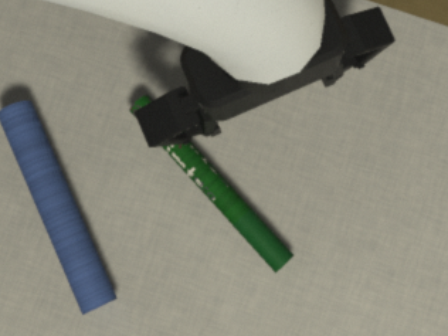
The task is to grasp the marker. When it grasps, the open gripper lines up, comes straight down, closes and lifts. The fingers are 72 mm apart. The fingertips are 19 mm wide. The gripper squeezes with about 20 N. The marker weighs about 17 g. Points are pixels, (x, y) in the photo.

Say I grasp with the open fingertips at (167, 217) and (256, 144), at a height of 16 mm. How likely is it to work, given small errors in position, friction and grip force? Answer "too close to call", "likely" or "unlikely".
unlikely
